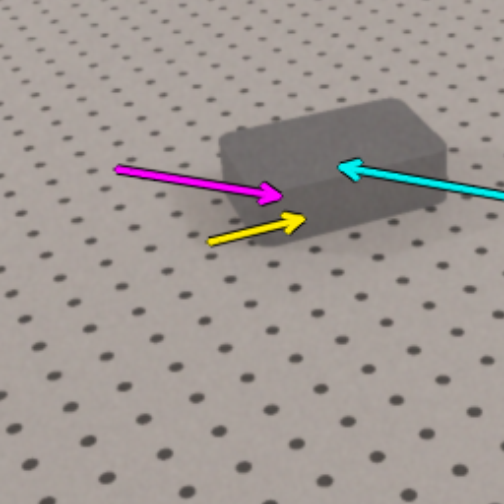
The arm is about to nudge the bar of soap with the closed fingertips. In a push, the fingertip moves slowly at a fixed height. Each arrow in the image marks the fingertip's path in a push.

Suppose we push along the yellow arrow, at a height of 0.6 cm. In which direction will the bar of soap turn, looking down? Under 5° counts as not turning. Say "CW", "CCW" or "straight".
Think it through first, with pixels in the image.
The push goes from (210, 241) to (301, 219).
In the image, it goes mostly right.
The center of mass is at (333, 168). Projected to the push's height, it's at (333, 179).
The push's line passes below the center of mass.
Pushing right, below the center of mass, turns it counterclockwise.
Answer: CCW
